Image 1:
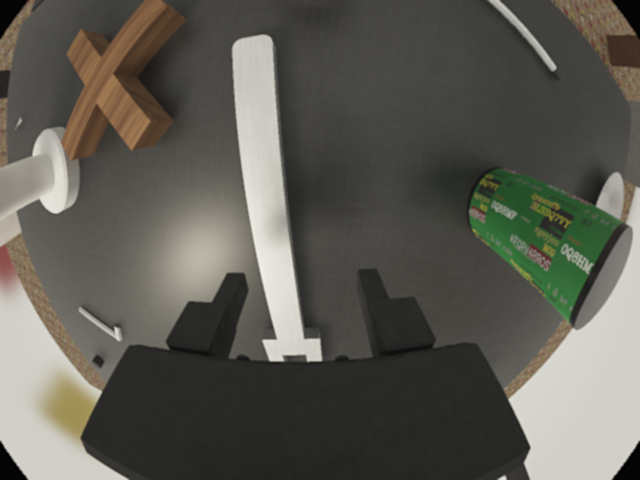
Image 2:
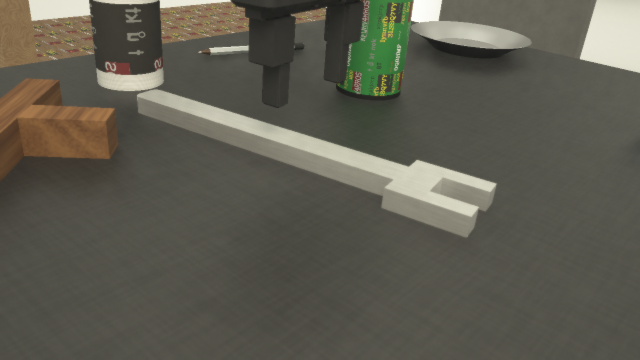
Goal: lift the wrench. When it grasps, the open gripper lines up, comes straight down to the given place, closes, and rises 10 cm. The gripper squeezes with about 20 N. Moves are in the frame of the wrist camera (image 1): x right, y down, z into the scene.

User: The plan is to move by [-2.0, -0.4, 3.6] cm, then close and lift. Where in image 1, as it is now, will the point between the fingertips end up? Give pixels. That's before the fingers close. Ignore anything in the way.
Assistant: [278, 267]

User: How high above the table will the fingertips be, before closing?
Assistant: 1.0 cm

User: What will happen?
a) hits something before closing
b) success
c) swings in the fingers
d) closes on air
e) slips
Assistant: b

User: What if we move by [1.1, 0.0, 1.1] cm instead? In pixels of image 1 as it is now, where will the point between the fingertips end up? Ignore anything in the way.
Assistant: [319, 277]

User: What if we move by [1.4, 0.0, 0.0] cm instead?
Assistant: [324, 280]
